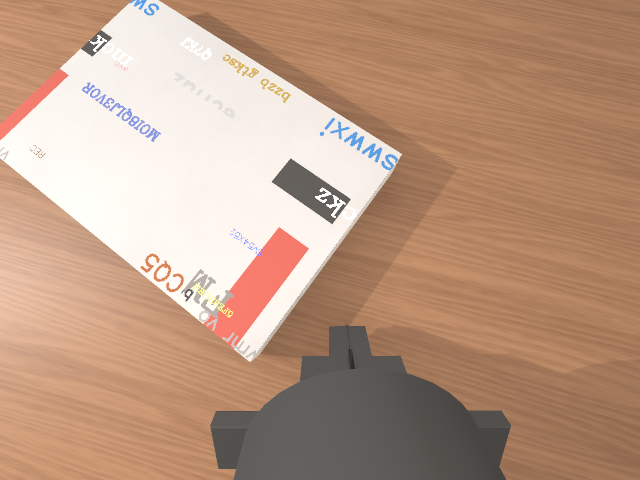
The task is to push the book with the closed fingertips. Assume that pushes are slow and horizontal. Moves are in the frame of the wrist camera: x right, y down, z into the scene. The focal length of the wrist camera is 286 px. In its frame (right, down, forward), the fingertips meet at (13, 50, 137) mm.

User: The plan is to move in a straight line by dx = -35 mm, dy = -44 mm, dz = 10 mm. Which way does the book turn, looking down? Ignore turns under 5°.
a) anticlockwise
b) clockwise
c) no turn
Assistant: c
